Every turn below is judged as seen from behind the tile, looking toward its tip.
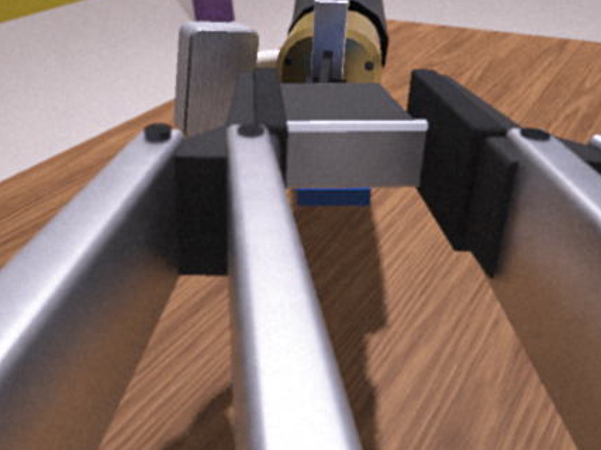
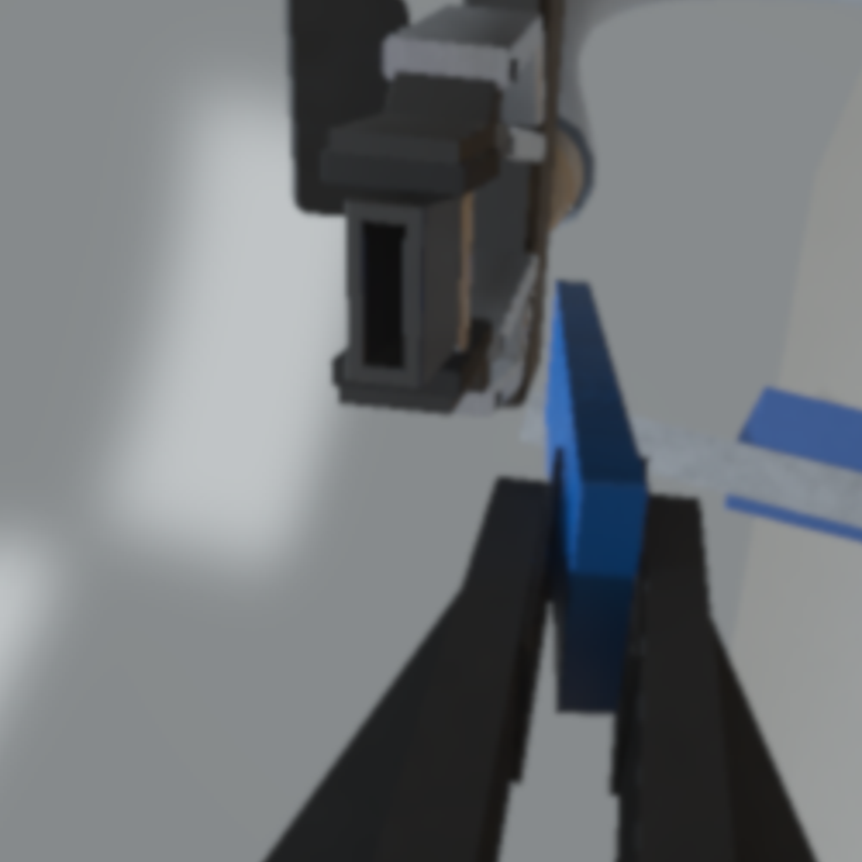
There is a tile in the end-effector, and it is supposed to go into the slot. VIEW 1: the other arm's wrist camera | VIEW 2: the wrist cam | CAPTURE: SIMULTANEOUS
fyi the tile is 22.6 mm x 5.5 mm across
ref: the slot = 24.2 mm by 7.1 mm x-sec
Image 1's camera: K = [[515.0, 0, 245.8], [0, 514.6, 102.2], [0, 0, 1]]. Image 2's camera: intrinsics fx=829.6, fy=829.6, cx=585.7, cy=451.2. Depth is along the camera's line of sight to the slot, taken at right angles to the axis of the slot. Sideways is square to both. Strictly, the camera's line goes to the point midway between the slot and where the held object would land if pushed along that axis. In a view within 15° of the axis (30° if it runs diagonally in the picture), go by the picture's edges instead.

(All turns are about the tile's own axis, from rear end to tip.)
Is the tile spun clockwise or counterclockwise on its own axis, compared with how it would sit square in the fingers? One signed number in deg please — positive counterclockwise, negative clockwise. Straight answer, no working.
0
